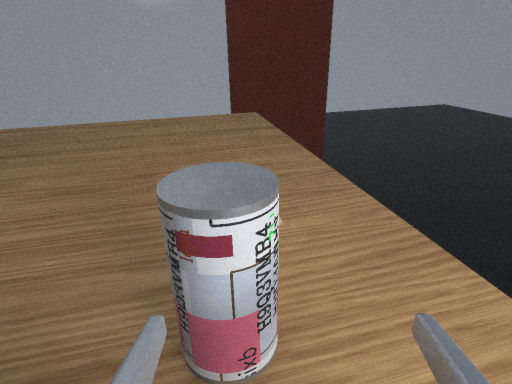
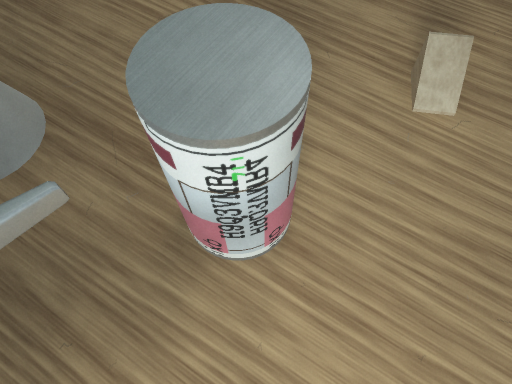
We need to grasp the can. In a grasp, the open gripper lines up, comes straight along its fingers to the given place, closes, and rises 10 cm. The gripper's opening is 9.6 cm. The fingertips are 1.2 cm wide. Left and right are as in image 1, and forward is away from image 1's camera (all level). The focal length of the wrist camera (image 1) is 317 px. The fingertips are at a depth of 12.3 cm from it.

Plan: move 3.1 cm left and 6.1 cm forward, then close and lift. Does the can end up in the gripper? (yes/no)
yes

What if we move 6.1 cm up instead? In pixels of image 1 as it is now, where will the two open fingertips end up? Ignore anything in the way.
(138, 179) and (450, 174)
